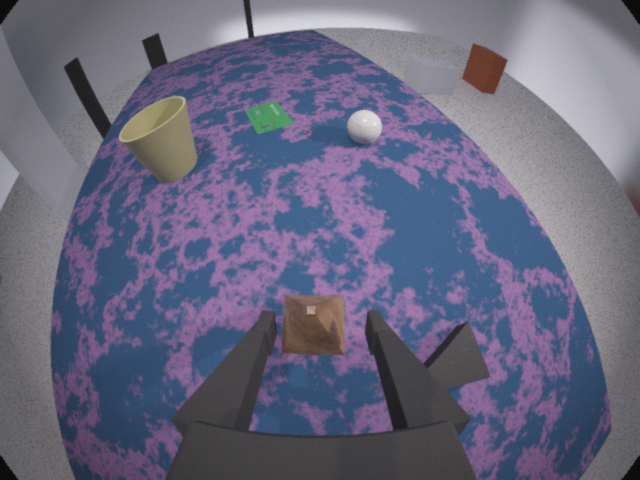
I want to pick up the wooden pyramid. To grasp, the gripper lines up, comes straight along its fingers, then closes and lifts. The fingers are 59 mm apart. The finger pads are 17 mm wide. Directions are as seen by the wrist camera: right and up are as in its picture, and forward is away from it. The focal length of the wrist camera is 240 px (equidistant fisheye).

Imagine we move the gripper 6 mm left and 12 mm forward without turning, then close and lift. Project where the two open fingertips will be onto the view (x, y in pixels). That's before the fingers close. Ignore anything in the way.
(271, 317) and (354, 317)

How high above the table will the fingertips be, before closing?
19 mm

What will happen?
It's held firmly, and lifts cleanly.

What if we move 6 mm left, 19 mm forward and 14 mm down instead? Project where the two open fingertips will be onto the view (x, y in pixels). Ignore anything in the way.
(273, 332) and (352, 332)

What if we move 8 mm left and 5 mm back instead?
(262, 324) and (354, 325)
